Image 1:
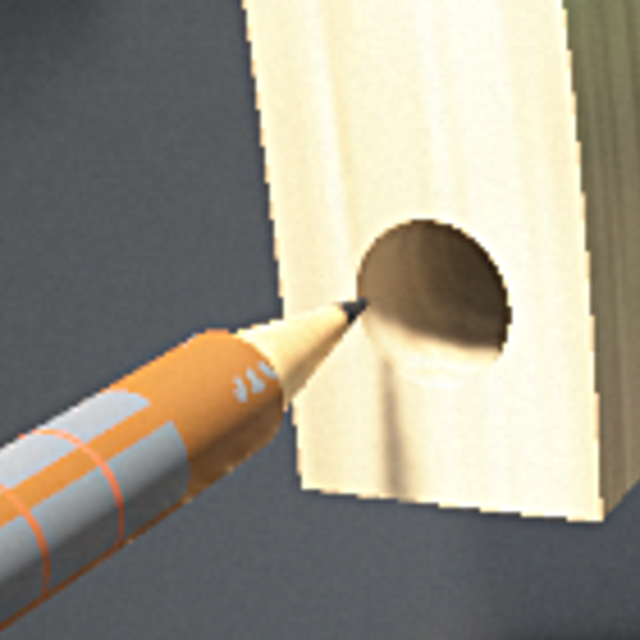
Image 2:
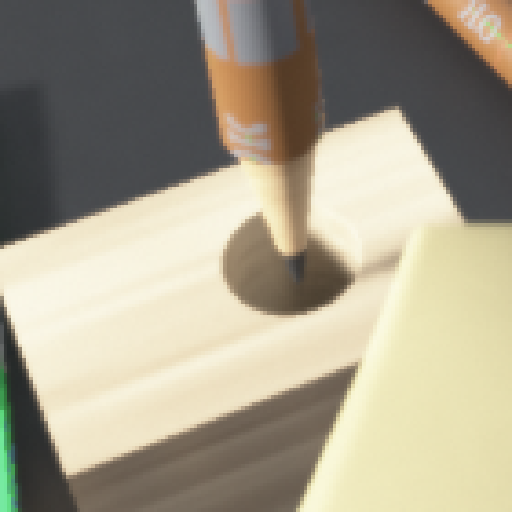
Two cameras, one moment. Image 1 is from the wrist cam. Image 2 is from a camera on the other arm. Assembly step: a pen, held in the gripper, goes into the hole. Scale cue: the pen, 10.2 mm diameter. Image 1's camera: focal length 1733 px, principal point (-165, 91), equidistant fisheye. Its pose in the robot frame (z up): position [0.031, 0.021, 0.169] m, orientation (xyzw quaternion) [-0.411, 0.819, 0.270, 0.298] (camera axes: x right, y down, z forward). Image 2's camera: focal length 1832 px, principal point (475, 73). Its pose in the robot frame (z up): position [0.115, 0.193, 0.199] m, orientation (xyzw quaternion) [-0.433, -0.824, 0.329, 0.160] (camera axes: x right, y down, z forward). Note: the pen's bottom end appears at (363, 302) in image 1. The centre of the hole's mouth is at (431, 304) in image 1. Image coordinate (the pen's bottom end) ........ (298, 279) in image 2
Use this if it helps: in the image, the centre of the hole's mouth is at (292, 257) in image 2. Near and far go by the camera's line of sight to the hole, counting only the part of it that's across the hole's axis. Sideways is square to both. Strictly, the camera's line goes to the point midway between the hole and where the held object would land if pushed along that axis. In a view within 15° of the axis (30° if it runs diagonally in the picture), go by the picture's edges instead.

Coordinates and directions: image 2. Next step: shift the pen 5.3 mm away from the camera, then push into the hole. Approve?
No. Tilt the pen's rear end 2.3° towards the camera, pivoting on its leading end. Then make that move, and slide it straight in.
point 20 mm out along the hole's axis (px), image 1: (319, 379)
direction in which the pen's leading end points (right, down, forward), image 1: [0.68, -0.20, 0.70]
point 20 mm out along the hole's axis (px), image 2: (273, 139)
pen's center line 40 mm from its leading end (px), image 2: (254, 5)
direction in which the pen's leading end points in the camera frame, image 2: [0.03, 0.71, 0.71]
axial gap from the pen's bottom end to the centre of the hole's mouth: 3.1 mm
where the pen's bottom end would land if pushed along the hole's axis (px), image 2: (300, 296)
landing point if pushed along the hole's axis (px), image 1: (379, 292)
